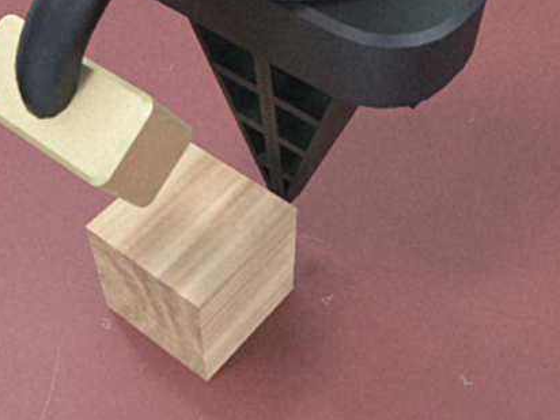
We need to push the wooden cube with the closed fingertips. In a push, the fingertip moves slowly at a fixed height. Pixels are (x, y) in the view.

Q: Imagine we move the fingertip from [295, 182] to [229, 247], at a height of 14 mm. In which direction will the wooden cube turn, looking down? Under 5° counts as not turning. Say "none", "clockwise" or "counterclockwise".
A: none
